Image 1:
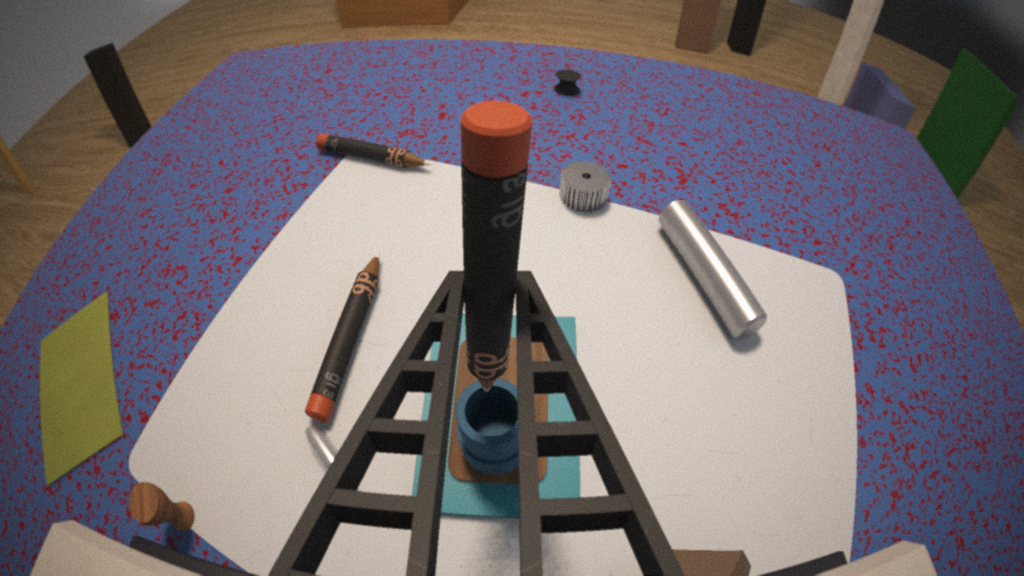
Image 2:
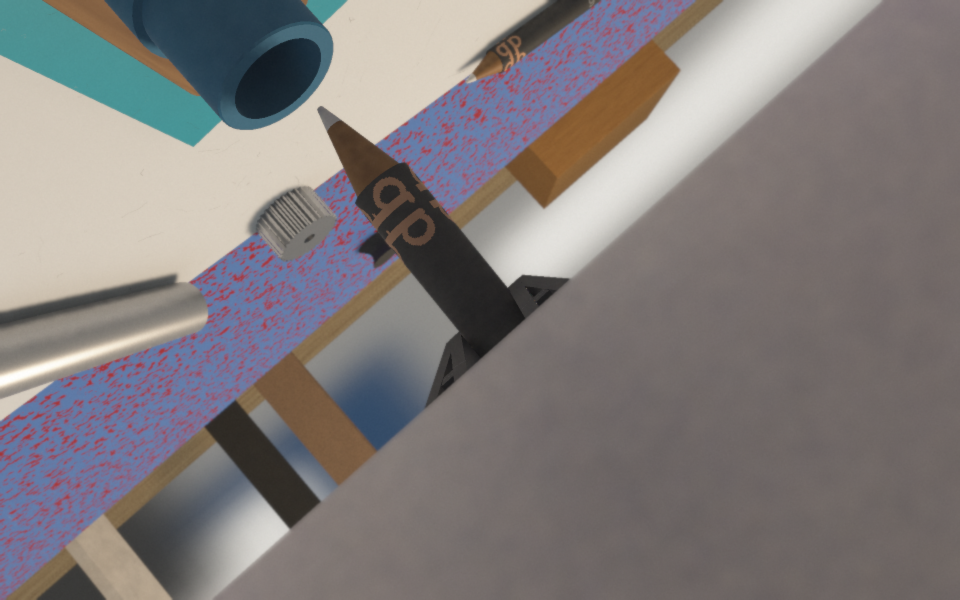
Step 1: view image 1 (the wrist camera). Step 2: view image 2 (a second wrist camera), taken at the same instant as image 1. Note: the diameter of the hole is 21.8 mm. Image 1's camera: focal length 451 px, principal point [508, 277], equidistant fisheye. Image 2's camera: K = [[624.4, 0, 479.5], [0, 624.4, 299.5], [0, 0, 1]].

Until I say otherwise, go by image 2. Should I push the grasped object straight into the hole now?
No. Swing the grasped object's tail end 3° right and 4° toward the camera, pivoting on its leading end. Shift the grasped object 5 mm toward the camera. Then push it straight in.

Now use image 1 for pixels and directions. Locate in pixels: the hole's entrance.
[491, 410]

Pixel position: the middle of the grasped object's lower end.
[486, 390]

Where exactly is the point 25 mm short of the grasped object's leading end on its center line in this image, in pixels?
[487, 356]

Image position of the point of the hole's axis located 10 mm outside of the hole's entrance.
[491, 401]

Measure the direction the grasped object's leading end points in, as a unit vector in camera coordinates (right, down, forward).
[-0.05, 0.66, 0.75]

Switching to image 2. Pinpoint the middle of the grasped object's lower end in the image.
[319, 108]

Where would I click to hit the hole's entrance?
[279, 80]

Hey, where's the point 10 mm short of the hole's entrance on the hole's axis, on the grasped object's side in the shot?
[310, 114]

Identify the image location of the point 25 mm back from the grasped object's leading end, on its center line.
[392, 197]

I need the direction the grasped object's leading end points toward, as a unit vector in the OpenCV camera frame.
[-0.63, -0.78, -0.01]

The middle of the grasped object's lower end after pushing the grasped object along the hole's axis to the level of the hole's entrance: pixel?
[296, 82]

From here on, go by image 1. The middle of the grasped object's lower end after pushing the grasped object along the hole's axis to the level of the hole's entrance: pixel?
[487, 397]

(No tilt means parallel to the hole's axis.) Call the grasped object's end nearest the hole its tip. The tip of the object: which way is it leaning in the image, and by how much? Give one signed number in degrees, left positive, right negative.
4°

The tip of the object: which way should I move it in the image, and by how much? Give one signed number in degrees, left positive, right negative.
-4°
